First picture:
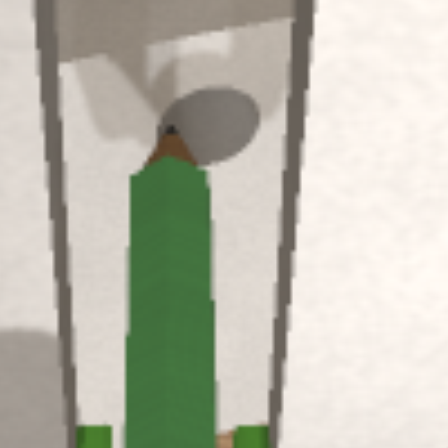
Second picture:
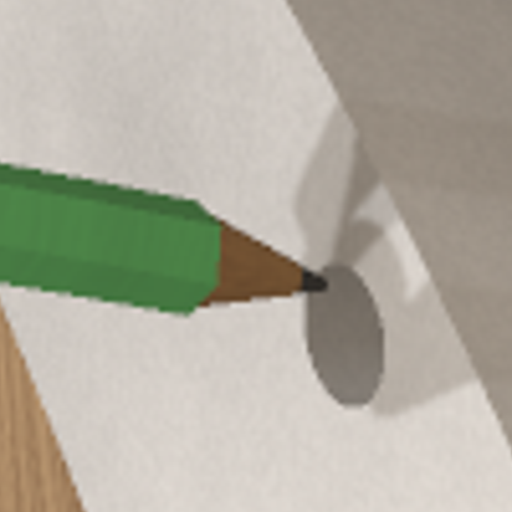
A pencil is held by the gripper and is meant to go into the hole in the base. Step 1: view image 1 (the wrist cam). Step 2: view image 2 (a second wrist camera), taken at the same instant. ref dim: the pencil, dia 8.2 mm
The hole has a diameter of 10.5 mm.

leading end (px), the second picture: (324, 285)
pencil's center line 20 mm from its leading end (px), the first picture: (171, 240)
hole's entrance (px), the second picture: (343, 335)
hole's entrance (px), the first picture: (208, 126)
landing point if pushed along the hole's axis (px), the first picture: (170, 127)
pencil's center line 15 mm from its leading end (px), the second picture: (150, 250)
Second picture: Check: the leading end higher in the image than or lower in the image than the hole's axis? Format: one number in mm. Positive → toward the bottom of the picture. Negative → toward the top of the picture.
-4
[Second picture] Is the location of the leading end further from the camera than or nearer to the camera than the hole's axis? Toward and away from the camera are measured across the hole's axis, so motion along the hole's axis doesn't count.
further
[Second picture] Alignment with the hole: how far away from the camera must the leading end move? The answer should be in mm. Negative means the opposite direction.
-1
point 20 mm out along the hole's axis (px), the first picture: (264, 255)
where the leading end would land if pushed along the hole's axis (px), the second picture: (327, 284)
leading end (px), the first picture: (171, 129)
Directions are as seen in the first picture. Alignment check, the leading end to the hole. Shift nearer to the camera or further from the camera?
further
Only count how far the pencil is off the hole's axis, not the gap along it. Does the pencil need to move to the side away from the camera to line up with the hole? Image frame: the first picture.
Yes
